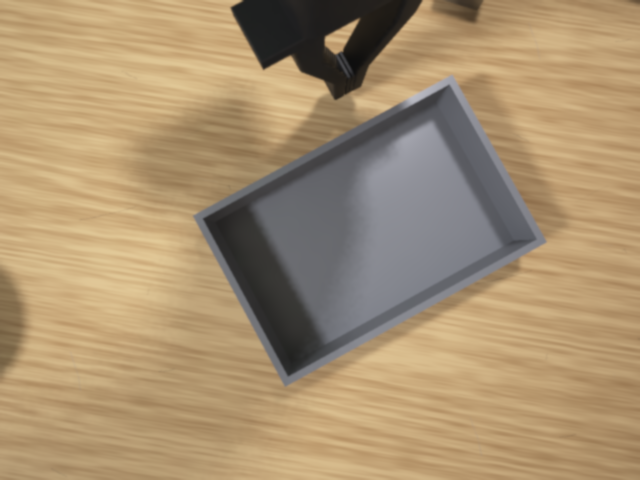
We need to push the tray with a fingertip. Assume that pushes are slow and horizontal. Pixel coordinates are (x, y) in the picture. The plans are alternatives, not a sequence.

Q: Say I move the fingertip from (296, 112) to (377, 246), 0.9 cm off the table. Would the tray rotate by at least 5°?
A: No

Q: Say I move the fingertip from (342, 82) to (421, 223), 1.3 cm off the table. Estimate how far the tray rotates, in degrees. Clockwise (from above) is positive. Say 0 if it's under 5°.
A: 28

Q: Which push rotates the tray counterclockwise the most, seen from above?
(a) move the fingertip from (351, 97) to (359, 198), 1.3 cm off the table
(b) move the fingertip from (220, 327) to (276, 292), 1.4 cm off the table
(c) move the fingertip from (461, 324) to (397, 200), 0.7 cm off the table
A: (c)
